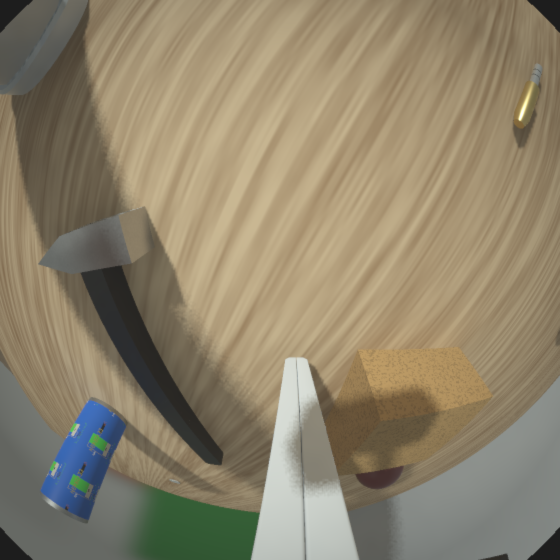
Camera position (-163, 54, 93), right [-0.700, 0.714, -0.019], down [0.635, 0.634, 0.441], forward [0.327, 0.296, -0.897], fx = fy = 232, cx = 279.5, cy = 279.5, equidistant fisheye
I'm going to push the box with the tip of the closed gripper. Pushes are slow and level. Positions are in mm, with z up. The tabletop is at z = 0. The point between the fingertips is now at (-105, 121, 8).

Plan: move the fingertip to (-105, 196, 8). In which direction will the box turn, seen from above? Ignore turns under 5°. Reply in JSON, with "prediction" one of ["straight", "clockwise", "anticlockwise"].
{"prediction": "anticlockwise"}
